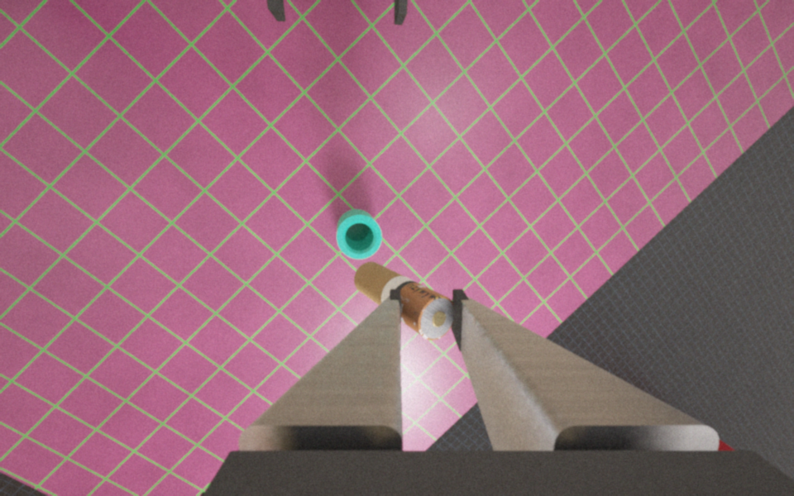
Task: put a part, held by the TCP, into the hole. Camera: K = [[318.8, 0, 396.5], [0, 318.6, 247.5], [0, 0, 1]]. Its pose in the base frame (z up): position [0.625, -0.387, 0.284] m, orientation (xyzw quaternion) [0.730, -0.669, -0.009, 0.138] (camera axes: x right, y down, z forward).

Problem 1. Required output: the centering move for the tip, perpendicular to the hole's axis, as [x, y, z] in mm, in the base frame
[16.8, 4.5, 0.0]

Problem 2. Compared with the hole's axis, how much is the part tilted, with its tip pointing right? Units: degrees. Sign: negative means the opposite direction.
-21

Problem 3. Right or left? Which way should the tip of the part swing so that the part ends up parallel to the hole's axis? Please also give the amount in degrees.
21° right

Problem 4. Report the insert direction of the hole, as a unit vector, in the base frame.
[0.00, 0.00, -1.00]

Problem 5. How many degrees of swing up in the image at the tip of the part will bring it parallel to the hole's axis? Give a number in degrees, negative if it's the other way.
0

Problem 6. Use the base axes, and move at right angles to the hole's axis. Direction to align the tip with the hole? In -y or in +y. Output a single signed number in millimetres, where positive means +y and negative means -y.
4.5

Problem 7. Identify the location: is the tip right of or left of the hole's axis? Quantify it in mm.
2.7 mm right

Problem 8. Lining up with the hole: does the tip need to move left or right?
Left

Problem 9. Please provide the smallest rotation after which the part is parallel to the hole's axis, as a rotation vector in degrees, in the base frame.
[-21, -2, 0]

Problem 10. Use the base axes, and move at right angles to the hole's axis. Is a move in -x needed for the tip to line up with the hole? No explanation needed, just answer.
No

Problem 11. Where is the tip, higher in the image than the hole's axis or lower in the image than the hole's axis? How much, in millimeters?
17.2 mm lower

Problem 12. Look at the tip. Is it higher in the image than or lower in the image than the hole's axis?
Lower

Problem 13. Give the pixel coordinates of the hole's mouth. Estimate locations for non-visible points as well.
[359, 237]

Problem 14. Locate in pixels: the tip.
[369, 277]

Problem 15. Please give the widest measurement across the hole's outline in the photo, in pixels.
29

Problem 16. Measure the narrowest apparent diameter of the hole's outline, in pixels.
28

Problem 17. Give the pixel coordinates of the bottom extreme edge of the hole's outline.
[359, 251]

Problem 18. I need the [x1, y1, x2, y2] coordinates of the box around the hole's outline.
[345, 223, 373, 251]

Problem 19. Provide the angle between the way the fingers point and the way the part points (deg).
31

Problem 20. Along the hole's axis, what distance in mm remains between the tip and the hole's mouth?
Can't tell exactly from nearly end-on: about 26 to 51 mm. A side view would help.

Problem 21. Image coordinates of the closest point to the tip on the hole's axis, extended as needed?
[364, 251]

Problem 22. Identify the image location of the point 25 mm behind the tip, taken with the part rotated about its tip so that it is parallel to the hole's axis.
[373, 291]

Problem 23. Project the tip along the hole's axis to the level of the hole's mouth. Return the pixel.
[363, 259]
